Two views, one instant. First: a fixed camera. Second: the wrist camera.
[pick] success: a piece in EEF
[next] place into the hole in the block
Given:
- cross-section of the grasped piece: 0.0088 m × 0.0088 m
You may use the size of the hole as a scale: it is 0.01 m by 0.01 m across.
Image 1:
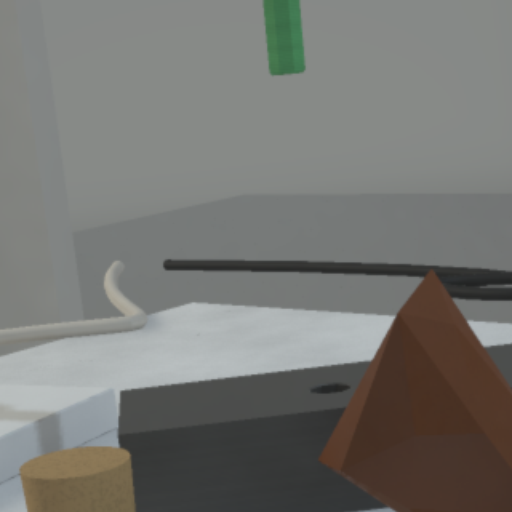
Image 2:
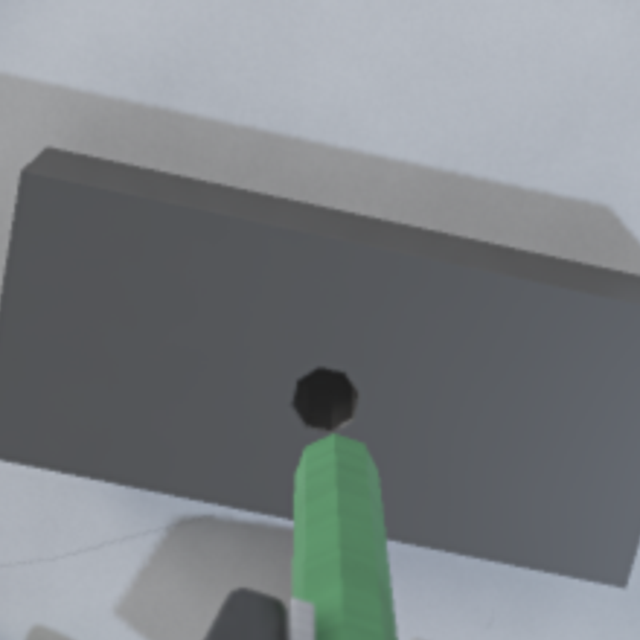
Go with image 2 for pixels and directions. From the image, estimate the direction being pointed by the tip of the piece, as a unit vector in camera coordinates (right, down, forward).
[-0.01, -0.32, 0.95]
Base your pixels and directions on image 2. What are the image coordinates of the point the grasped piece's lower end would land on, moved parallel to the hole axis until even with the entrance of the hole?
(334, 312)
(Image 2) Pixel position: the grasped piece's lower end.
(336, 471)
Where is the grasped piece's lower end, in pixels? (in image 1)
(287, 73)
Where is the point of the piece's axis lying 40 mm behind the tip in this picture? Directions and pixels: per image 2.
(343, 610)
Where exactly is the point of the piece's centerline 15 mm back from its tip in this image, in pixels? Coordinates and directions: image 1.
(282, 11)
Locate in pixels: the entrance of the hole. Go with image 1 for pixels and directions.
(330, 388)
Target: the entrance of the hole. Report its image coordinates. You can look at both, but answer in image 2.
(325, 400)
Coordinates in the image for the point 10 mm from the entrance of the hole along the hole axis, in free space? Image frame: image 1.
(326, 349)
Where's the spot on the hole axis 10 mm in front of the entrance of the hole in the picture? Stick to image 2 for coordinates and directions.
(325, 418)
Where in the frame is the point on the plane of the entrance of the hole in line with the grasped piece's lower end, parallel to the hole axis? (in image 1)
(317, 376)
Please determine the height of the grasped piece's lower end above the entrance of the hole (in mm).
77 mm
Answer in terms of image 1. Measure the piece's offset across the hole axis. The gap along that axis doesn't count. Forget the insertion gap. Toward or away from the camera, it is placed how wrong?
Too far away from the camera
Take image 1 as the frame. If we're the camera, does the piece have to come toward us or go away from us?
toward us
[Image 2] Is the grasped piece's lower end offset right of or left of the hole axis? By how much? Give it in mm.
right, 1 mm
